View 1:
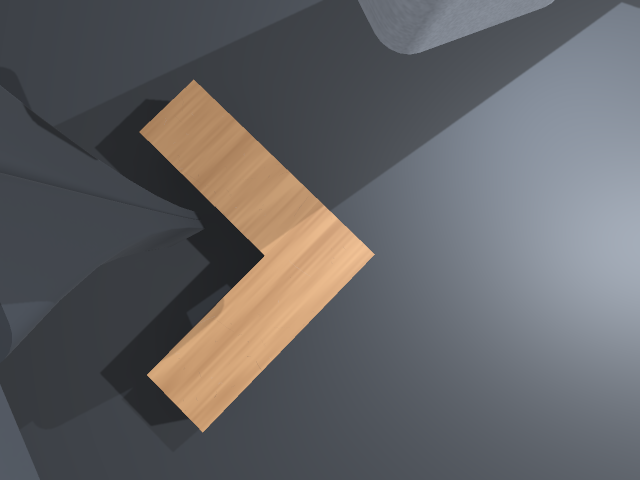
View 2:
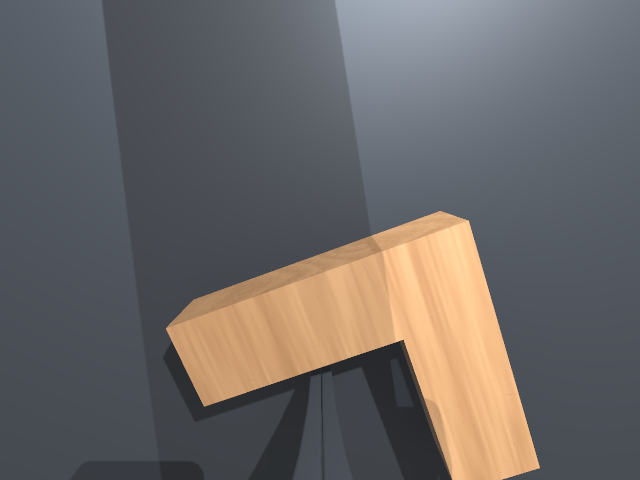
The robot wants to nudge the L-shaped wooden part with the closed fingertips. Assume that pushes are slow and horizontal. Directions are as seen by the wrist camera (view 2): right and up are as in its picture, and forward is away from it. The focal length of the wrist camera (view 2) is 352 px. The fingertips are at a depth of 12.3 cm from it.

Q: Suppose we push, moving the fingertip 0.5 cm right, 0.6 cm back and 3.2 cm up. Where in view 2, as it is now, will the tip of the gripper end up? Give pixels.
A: (337, 291)

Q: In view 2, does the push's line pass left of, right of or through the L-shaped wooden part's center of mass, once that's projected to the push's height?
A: Left of it

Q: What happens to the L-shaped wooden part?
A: It slides, and turns clockwise by about 25° (seen from above).
